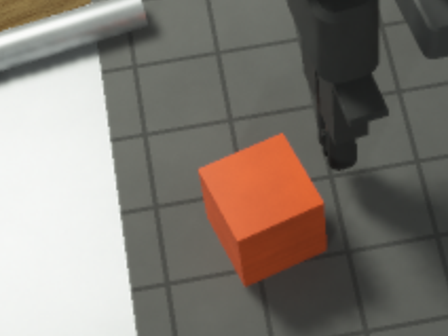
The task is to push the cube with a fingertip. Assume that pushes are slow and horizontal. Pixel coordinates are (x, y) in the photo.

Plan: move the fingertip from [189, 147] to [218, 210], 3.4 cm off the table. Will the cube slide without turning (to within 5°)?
No
